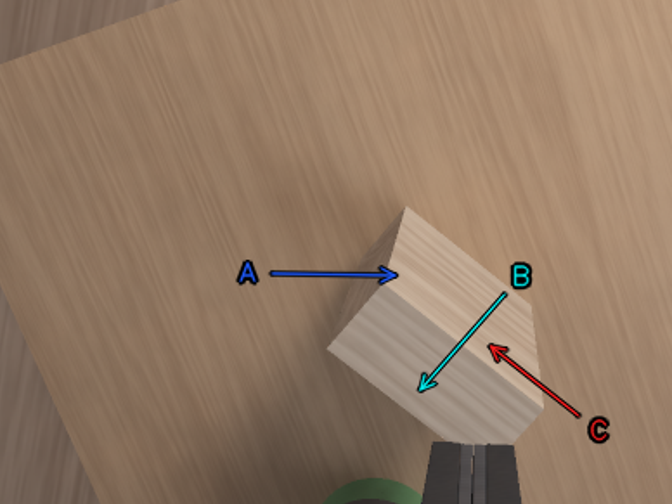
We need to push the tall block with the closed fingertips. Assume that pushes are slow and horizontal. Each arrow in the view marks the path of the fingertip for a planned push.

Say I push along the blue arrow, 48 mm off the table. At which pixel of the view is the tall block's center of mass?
(442, 324)

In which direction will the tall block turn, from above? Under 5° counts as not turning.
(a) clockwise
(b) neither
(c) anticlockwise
a
